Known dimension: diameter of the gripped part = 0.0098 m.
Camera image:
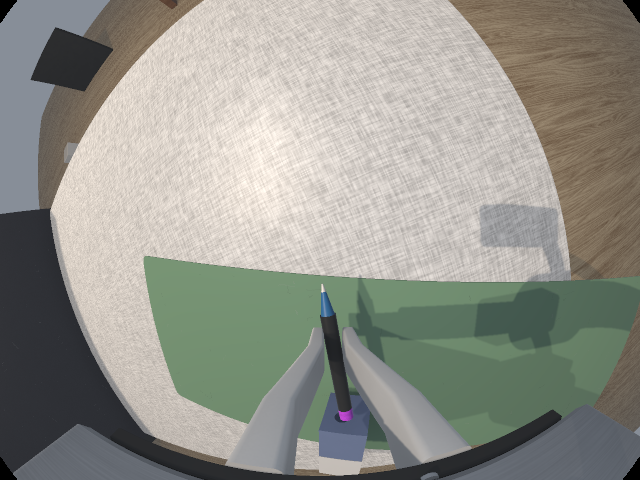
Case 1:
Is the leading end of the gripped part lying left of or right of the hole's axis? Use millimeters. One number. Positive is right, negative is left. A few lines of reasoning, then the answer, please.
Leading end at (346, 417), hole at (342, 417)
Gap along the axis ≈ 8.8 mm
Pushed straight in, it lands at (346, 424)
Its miss has a component of 4.8 px right
Scale that way ≈ 1.32 px/mm
Offset = 4.8 / 1.32 = 3.6 mm
Answer: 3.6
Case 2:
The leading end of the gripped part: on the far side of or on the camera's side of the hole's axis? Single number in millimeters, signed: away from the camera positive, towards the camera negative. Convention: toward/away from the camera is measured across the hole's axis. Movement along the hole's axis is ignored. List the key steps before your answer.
Leading end at (346, 417), hole at (342, 417)
Gap along the axis ≈ 8.8 mm
Pushed straight in, it lands at (346, 424)
Its miss has a component of 7.0 px towards the camera
Scale that way ≈ 0.94 px/mm
Offset = 7.0 / 0.94 = 7.4 mm
Answer: -7.4
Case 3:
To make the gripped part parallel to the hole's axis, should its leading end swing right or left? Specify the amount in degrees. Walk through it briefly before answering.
Leading end at (346, 417)
50 mm back along its center line: (336, 362)
If it were straight, that would be at (351, 368)
The difference has a component of 14.9 px left
At about 1.59 px/mm, that's 14.9 / 1.59 = 9.4 mm
Its rear end leans asin(9.4 / 50) = 11° that way, so its leading end points right
Answer: 11° left
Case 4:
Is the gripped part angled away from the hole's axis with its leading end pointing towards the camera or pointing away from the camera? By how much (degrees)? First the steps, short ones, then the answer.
Leading end at (346, 417)
50 mm back along its center line: (336, 362)
If it were straight, that would be at (351, 368)
The difference has a component of 6.1 px away from the camera
At about 0.94 px/mm, that's 6.1 / 0.94 = 6.5 mm
Its rear end leans asin(6.5 / 50) = 7° that way, so its leading end points towards the camera
Answer: 7° towards
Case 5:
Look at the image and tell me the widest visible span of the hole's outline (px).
15
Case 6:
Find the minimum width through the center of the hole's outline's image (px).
11
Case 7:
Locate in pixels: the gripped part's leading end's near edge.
(346, 421)
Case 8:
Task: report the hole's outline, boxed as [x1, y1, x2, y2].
[334, 412, 349, 422]
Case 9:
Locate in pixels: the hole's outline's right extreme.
(349, 417)
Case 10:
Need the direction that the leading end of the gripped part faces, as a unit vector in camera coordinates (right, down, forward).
[0.17, 0.98, -0.01]
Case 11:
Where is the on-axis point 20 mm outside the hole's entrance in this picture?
(343, 400)
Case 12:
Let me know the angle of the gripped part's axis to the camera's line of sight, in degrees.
48
